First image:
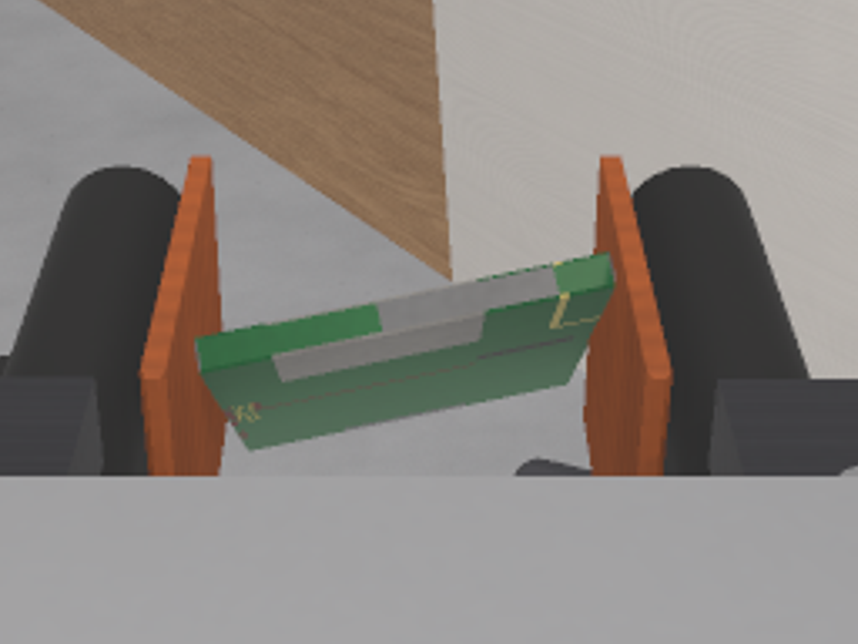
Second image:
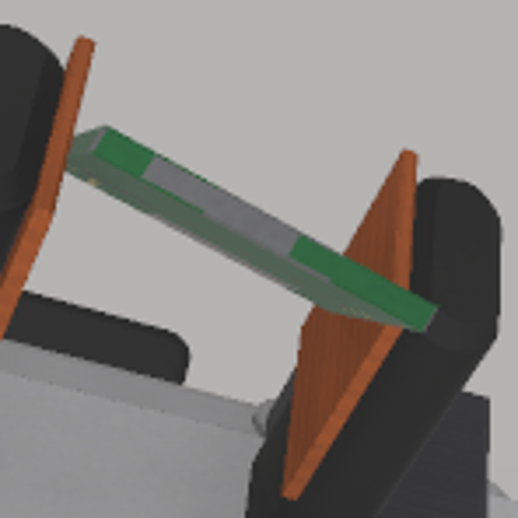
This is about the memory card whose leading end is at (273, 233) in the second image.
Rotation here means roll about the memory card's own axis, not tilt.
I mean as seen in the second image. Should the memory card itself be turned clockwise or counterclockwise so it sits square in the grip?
Counterclockwise
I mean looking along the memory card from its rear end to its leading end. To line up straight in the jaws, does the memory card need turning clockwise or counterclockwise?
Clockwise
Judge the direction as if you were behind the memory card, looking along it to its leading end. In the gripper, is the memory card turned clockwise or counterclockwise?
Counterclockwise
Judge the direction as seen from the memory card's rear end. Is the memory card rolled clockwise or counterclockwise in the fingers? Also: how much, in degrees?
12° counterclockwise
